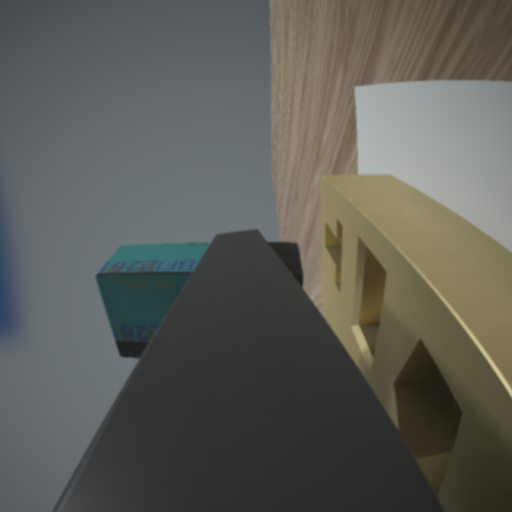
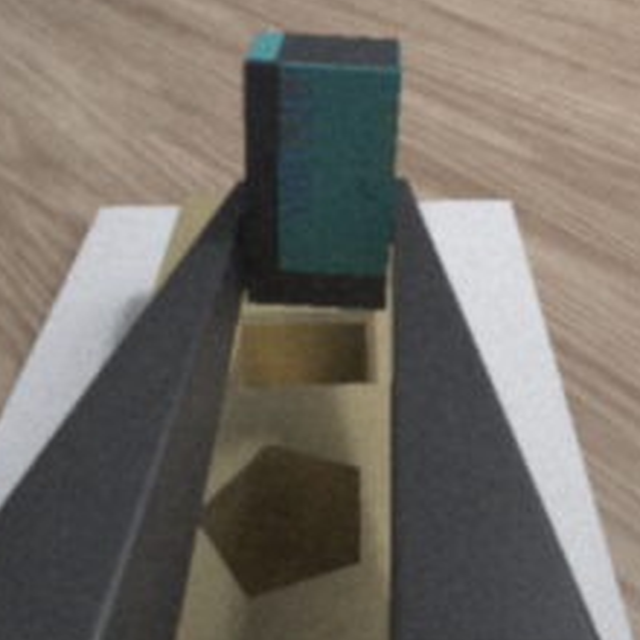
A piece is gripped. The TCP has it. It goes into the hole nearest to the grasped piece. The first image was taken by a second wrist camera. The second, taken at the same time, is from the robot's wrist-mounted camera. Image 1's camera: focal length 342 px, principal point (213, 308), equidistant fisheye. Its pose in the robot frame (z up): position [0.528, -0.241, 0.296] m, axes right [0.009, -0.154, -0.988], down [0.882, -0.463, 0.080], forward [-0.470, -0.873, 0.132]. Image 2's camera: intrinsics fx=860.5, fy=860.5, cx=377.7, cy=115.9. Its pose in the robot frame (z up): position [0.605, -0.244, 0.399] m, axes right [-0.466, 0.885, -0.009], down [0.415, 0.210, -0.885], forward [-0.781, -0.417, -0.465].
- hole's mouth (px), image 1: (366, 304)
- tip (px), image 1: (298, 303)
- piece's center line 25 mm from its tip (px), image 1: (206, 302)
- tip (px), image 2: (319, 283)
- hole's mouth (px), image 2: (300, 346)
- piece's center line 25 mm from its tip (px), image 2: (322, 176)
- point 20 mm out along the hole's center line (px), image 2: (296, 275)
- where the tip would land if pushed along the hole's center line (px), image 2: (323, 361)
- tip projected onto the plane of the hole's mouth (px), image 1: (372, 297)
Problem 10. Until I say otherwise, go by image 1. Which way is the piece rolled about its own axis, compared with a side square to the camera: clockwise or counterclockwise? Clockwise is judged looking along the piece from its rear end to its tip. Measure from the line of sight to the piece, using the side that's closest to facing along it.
clockwise
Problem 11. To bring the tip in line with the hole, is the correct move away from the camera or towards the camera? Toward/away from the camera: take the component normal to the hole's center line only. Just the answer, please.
away
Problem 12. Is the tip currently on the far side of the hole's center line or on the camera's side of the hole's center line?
camera's side
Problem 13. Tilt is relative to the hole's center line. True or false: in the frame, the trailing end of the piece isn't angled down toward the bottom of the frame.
True
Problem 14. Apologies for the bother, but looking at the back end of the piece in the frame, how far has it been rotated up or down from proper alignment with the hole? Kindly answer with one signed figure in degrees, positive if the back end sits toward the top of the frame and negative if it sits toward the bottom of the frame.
+5.5°
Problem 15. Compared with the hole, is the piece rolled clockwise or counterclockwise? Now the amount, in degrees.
2.0 degrees clockwise
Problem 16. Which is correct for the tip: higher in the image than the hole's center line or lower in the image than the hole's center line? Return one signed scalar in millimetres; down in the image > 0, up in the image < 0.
-2
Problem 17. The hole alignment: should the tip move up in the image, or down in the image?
down
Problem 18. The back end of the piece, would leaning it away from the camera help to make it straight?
No
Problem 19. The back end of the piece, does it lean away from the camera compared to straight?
Yes
